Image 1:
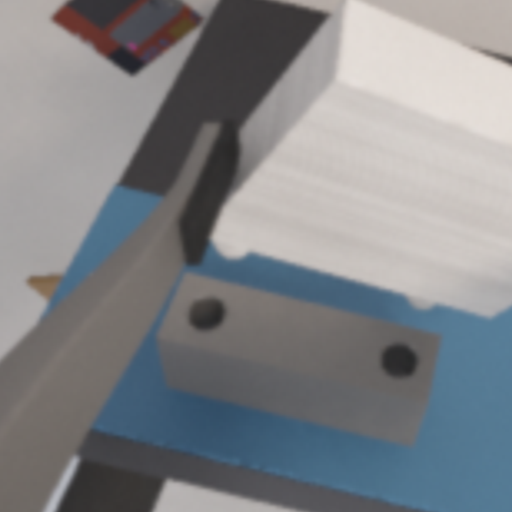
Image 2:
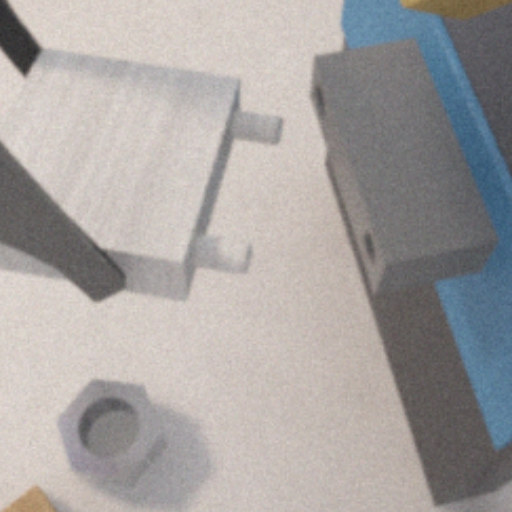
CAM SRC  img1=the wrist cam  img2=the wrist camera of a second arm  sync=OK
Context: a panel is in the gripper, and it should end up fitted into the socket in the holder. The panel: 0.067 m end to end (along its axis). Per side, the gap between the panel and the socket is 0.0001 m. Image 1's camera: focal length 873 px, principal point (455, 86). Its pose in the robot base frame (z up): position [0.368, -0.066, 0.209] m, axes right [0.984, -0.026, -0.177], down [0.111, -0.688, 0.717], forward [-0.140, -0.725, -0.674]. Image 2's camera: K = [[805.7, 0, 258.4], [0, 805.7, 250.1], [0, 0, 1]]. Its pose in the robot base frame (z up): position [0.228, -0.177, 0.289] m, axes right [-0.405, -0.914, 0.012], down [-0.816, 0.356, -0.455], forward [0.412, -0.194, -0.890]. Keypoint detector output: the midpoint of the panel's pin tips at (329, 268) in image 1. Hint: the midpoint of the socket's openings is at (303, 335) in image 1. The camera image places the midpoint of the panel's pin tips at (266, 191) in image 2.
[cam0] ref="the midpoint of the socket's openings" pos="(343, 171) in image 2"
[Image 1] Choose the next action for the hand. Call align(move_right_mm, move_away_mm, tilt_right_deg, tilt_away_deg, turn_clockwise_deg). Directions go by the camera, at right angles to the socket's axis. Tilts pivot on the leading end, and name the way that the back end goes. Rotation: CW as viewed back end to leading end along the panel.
align(-4.4, -6.5, -24, 5, 11)
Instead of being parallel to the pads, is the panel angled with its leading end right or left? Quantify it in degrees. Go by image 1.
Left, 32°
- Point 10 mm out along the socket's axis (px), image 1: (304, 314)
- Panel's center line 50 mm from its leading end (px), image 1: (462, 158)
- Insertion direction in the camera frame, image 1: [-0.16, 0.66, 0.74]
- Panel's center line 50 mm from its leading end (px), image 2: (70, 159)
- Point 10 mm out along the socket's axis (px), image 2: (302, 179)
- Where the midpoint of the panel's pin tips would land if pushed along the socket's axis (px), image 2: (337, 177)
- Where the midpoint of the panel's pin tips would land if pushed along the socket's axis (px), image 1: (325, 309)
